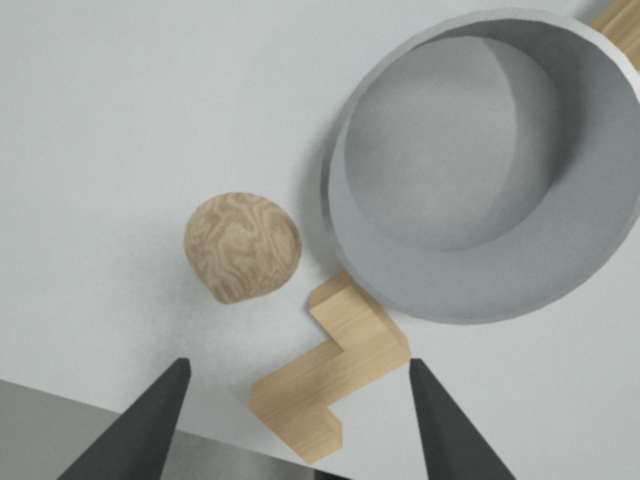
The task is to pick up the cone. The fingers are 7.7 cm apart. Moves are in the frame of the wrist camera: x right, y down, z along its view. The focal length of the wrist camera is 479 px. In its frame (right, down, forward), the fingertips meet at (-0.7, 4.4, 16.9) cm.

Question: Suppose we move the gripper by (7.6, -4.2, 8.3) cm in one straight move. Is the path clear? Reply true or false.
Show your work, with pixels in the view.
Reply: Path of the gripper's tip: (299, 366) to (451, 244)
Height above the table: 10.8 cm to 1.4 cm
After 9.5 cm, a finger hits the pan at (539, 301).
Answer: false

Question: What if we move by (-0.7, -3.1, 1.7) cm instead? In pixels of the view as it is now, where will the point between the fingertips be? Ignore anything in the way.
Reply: (283, 273)

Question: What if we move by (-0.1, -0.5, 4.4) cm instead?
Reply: (301, 328)

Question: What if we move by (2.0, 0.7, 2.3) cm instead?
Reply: (352, 369)

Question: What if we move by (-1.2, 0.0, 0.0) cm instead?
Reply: (264, 366)

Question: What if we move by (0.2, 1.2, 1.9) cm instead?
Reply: (307, 384)

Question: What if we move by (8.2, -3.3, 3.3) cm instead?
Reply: (497, 267)

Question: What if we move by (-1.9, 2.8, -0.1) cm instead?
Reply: (245, 445)

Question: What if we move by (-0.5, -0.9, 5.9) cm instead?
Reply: (295, 315)
